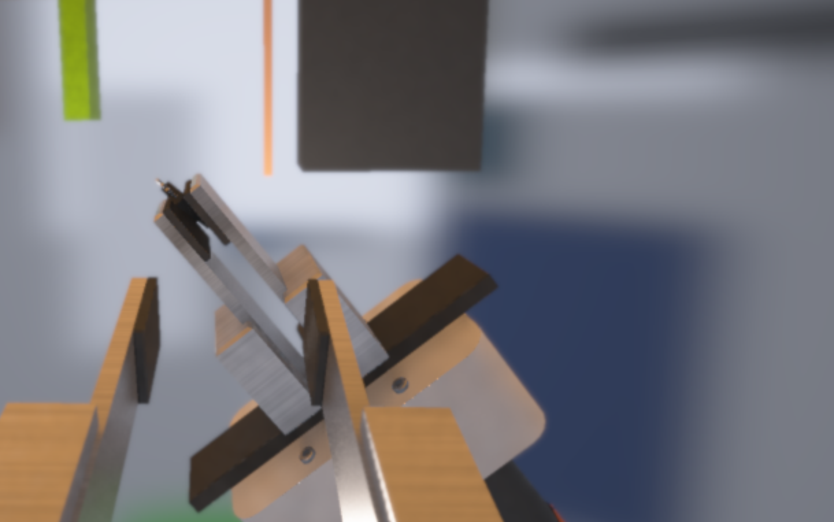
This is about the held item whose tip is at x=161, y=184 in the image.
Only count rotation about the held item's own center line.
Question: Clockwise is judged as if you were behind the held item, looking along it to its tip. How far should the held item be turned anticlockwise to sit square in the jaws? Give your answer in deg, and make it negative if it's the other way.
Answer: +12
